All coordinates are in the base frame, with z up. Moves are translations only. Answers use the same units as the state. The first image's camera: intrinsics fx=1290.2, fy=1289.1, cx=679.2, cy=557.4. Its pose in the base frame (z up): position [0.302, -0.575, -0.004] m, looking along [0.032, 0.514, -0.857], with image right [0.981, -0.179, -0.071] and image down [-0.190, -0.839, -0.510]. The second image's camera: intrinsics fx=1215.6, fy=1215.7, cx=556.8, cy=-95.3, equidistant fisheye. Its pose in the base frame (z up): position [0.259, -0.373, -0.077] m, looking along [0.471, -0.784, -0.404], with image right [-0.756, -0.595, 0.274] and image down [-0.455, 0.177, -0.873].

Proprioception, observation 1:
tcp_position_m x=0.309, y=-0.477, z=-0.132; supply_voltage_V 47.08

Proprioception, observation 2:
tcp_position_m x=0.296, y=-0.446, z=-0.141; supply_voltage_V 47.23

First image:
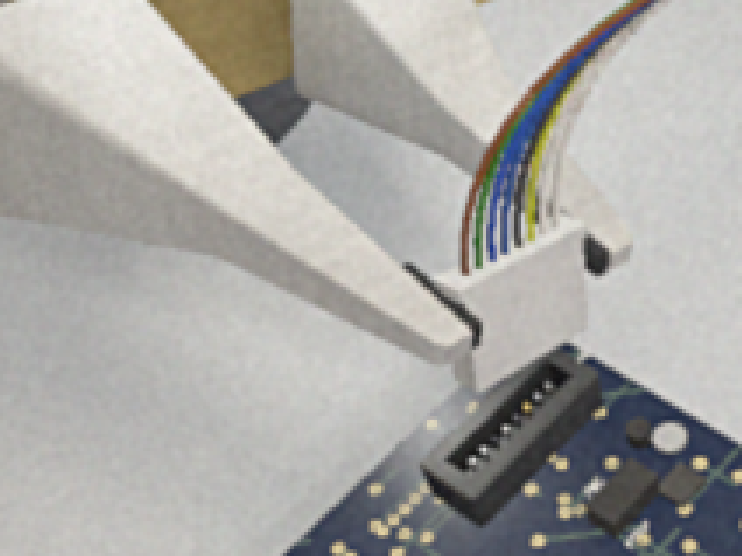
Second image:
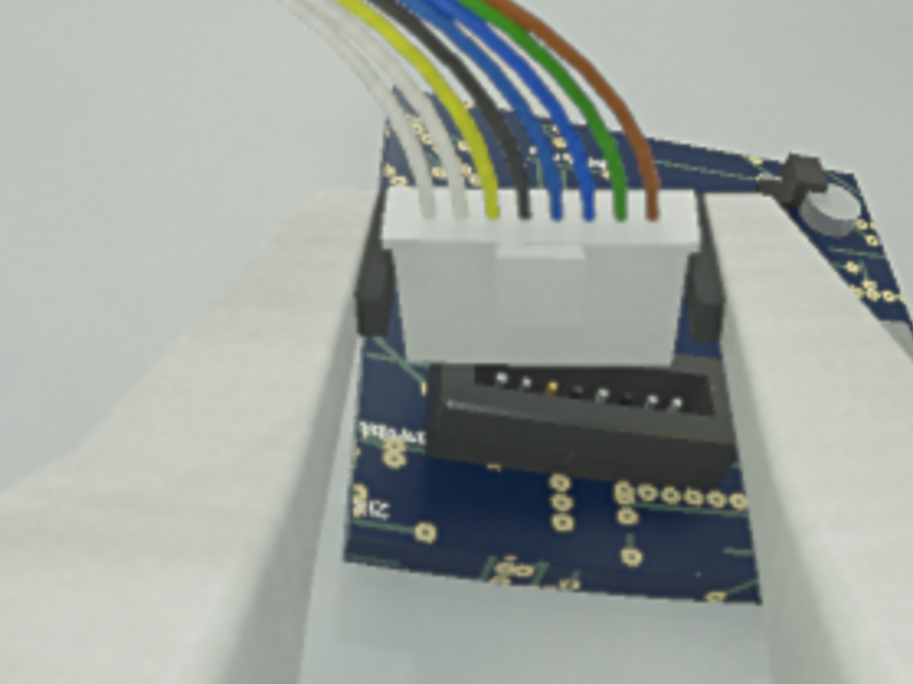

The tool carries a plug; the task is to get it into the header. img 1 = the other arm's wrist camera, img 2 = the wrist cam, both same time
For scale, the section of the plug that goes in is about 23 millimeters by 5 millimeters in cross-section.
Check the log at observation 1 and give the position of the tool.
x=0.309, y=-0.477, z=-0.132
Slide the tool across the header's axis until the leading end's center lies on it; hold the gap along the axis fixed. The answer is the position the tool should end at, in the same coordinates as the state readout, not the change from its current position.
x=0.292, y=-0.452, z=-0.141
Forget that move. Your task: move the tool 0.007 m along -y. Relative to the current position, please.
x=0.000, y=-0.007, z=0.000
